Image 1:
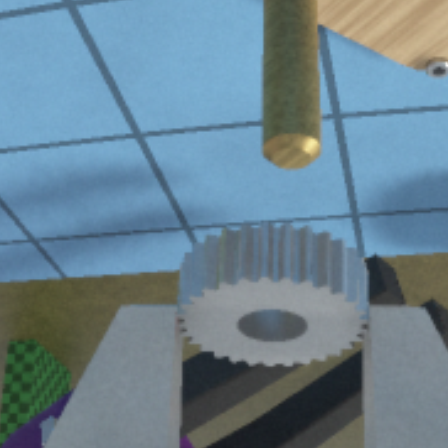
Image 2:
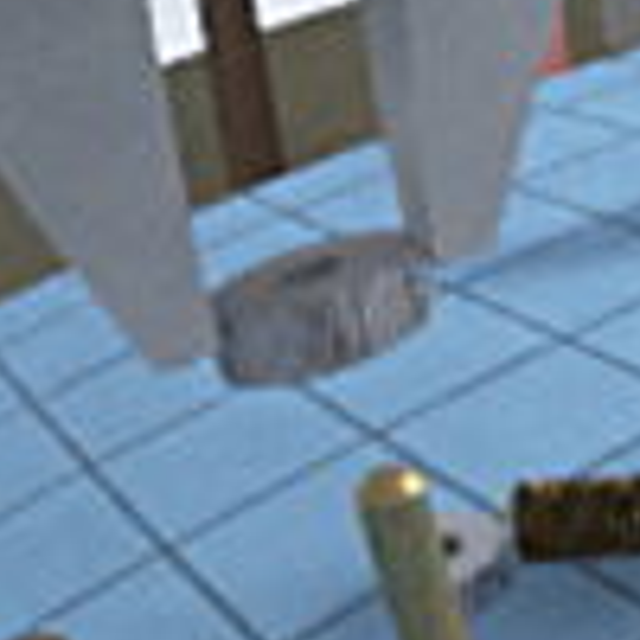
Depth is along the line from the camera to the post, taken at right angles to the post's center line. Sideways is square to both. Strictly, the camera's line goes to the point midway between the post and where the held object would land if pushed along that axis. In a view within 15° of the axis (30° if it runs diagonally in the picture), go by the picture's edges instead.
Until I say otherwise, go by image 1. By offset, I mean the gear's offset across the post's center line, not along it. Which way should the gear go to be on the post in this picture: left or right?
right
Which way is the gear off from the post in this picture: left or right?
left
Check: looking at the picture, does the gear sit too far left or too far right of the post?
Too far left
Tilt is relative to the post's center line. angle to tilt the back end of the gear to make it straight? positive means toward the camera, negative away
-5°
